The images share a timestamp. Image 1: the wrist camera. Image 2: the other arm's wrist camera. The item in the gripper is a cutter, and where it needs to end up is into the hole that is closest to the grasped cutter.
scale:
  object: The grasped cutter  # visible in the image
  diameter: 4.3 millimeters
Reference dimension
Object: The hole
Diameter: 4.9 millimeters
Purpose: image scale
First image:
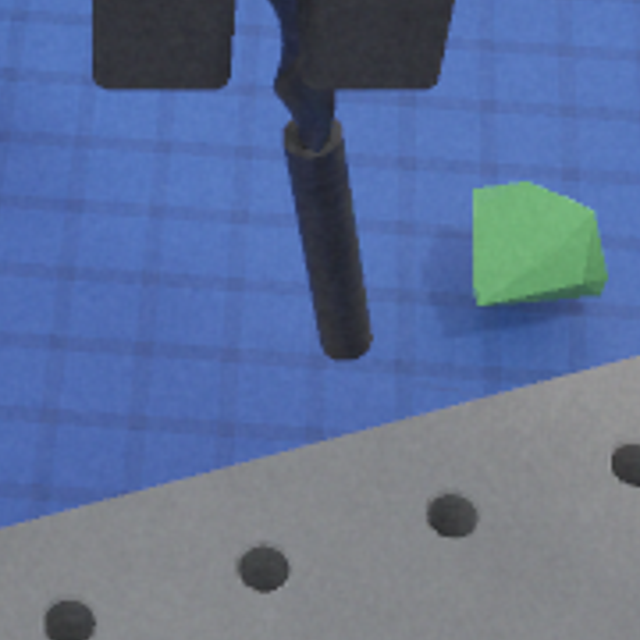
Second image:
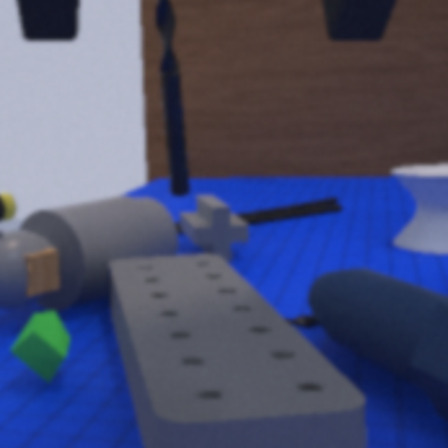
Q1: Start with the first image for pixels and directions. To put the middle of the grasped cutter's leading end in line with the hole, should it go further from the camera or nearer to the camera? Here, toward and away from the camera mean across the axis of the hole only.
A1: Nearer

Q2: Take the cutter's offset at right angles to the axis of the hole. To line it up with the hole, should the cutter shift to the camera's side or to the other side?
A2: the camera's side

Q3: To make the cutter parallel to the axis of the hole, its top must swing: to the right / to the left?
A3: Right

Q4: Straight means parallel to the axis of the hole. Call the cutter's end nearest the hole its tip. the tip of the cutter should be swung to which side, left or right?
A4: left
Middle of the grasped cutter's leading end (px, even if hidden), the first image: [346, 342]
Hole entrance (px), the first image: [264, 567]
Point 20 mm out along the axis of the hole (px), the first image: [279, 462]
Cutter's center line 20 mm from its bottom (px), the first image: [321, 190]
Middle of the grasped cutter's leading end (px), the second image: [180, 194]
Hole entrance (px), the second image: [193, 360]
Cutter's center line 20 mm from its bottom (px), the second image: [172, 103]
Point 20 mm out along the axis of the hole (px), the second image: [190, 269]
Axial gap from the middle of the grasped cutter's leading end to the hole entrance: 36 mm
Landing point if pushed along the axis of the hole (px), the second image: [185, 353]
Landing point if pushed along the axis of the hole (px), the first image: [309, 546]

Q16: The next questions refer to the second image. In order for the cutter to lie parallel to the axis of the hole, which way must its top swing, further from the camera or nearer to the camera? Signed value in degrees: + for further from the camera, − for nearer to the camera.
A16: 11

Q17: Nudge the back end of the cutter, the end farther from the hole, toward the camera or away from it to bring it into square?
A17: Away from it
